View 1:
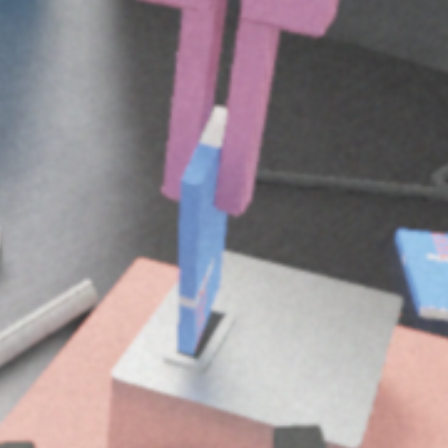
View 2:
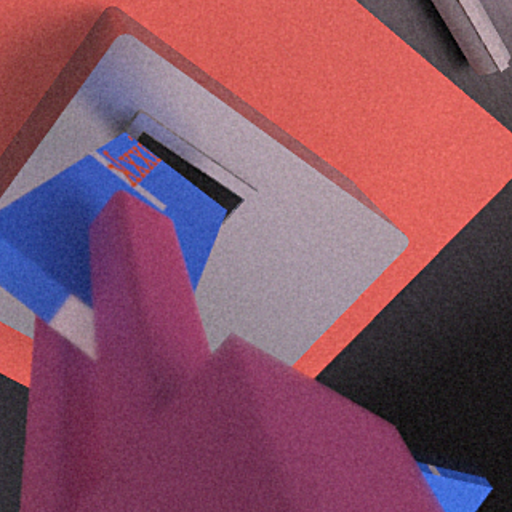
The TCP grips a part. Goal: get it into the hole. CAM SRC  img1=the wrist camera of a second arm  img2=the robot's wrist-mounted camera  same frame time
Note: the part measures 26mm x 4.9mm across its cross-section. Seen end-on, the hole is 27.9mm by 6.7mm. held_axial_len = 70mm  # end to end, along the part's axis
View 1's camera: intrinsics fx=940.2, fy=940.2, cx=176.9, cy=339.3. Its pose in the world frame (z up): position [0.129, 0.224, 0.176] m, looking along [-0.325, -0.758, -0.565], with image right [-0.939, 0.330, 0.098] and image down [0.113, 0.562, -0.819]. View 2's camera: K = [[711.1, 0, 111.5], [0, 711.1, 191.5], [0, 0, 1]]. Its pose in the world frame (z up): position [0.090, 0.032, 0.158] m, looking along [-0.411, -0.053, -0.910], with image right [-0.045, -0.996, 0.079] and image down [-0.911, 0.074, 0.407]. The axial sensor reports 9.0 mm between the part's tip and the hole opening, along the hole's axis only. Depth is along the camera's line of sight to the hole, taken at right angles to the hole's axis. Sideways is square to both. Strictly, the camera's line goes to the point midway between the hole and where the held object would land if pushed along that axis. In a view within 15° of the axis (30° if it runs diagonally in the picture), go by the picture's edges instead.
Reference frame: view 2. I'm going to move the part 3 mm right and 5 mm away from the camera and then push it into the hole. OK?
Not yet. Swing the part's tail end 13 deg right and 17 deg away from the camera, pivoting on its tip. Then make that move, and push it straight in.
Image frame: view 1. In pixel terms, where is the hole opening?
x=202, y=332
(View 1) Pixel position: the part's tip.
x=199, y=317
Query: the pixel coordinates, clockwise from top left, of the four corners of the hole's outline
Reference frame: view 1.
x=206, y=307, x=226, y=313, x=198, y=359, x=176, y=353
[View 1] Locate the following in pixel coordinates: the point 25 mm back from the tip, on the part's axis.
x=201, y=264
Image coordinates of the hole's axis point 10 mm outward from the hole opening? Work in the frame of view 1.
x=206, y=304
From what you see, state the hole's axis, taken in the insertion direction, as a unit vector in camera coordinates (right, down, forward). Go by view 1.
[-0.10, 0.82, 0.57]
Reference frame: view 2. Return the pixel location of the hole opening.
x=184, y=178
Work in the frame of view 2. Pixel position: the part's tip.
x=168, y=180
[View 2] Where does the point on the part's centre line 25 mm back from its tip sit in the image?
x=143, y=210
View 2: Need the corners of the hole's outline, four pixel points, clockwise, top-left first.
x=143, y=132, x=242, y=200, x=223, y=222, x=124, y=156
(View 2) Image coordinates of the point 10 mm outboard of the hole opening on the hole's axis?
x=193, y=197
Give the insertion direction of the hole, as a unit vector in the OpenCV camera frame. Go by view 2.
[-0.08, -0.41, 0.91]
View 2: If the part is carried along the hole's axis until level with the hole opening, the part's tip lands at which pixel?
x=162, y=163
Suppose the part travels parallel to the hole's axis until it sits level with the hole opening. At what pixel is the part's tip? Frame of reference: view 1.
x=195, y=342
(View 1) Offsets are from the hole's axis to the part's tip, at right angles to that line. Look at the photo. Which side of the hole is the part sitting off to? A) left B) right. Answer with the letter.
A
